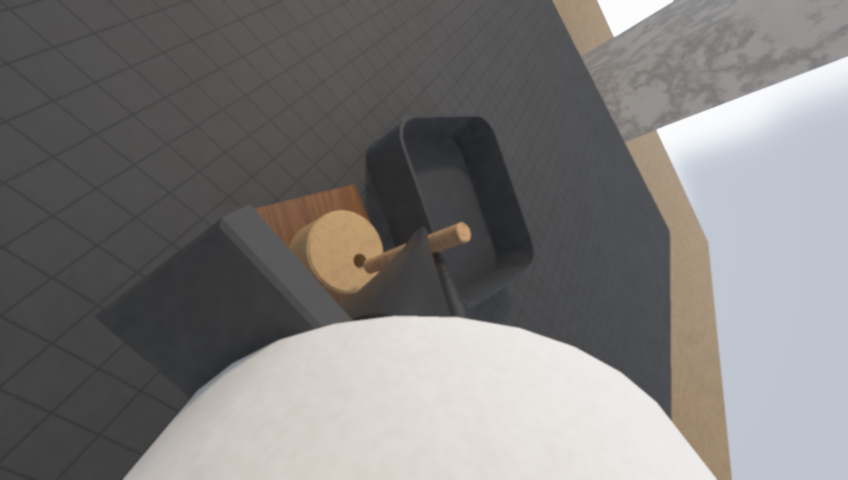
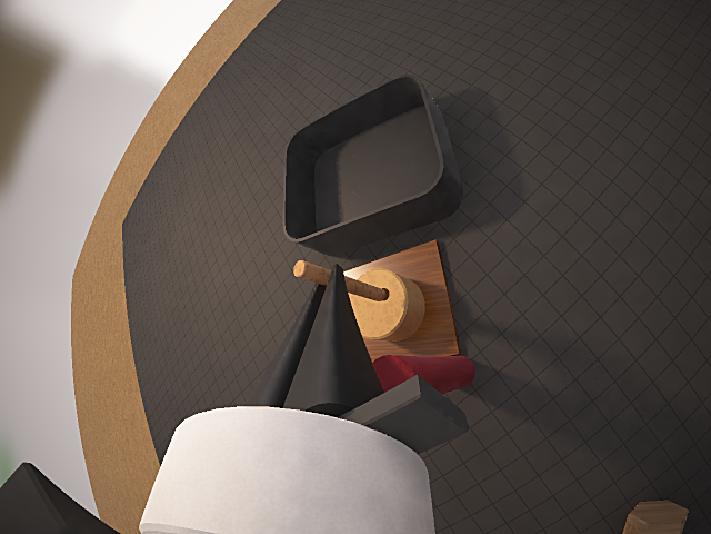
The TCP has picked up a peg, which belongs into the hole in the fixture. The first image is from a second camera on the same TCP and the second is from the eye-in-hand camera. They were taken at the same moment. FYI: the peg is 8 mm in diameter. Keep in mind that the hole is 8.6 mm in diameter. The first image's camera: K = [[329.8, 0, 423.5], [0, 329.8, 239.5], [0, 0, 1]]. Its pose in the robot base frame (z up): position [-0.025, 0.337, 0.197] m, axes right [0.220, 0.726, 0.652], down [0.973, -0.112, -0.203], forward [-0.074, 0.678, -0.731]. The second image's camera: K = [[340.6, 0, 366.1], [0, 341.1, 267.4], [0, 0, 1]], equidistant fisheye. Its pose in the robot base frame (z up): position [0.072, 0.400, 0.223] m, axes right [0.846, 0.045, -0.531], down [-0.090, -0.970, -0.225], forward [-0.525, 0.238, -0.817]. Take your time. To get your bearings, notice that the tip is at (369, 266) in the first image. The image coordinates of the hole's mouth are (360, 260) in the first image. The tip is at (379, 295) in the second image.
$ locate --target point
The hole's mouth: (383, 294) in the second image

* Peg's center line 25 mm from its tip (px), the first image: (397, 256)
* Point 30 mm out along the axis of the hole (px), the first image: (390, 251)
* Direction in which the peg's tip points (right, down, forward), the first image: [-0.66, 0.25, 0.71]
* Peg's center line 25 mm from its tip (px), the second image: (355, 287)
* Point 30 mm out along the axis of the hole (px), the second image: (358, 286)
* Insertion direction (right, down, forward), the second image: [0.53, 0.23, 0.82]
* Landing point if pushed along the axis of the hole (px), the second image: (389, 298)
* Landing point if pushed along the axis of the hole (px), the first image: (357, 269)

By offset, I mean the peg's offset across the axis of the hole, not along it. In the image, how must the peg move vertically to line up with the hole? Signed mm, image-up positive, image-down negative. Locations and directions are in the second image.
+1.2 mm

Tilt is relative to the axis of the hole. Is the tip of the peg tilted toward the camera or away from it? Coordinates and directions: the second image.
toward

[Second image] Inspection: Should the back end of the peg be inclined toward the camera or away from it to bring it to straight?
The back end should be inclined 3° toward the camera.

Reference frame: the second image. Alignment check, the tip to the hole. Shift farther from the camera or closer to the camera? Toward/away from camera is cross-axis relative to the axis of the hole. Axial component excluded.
Farther

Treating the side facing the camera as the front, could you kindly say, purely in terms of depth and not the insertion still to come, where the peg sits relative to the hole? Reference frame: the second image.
In front of it
